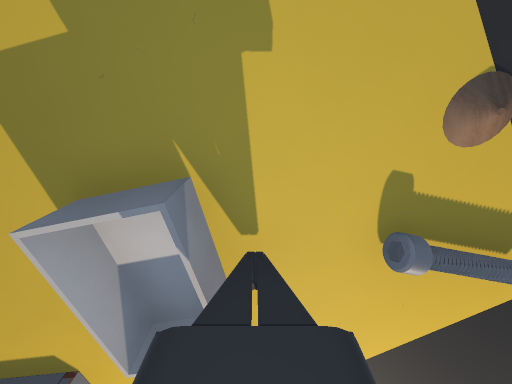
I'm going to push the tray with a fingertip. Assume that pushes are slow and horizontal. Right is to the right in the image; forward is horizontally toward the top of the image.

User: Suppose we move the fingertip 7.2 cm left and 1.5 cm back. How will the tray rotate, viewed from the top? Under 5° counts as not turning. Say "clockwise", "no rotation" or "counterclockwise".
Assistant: no rotation

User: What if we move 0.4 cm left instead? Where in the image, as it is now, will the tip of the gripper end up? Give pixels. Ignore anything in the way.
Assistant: [250, 254]
